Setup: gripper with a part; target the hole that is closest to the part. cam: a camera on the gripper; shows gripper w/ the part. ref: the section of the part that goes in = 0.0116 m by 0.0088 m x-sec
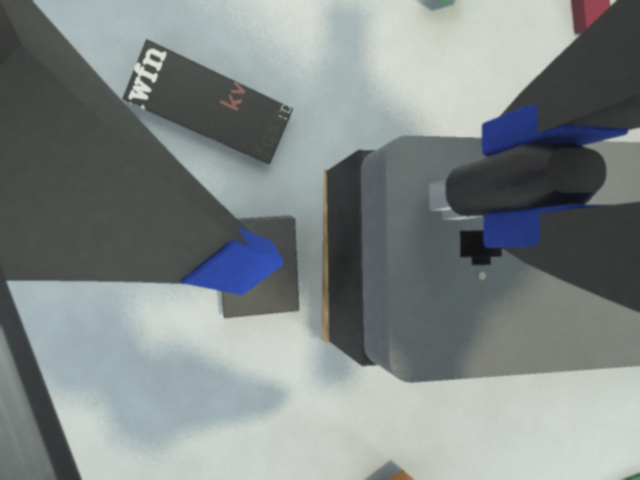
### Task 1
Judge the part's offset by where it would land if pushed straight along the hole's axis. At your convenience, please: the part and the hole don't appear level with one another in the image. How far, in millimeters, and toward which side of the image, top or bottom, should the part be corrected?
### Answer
Toward the bottom, 13 mm

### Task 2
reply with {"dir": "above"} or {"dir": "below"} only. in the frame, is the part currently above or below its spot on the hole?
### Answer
{"dir": "above"}

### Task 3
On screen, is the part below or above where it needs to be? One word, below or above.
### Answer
above

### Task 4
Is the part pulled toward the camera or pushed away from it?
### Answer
pulled

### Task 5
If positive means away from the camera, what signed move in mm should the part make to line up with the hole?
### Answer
+11 mm

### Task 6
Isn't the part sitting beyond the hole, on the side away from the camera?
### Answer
No
